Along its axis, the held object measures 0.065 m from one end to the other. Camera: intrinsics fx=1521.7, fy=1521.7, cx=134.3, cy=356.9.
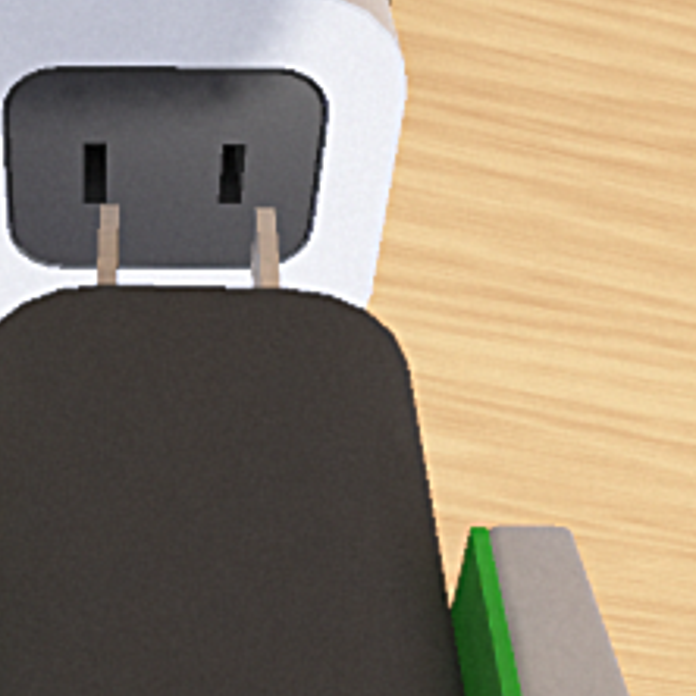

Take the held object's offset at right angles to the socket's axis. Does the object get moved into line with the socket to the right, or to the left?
left
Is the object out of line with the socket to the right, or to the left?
right
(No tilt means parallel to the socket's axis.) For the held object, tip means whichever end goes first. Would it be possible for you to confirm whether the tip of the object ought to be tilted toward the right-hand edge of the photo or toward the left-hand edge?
It ought to be tilted toward the left-hand edge.
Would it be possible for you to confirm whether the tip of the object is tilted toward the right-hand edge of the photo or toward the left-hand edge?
It is tilted toward the right-hand edge.
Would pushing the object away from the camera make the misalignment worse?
No
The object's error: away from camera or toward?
Toward the camera.
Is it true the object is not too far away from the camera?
Yes
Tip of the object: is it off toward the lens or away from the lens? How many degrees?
Away from the lens, 2.6°
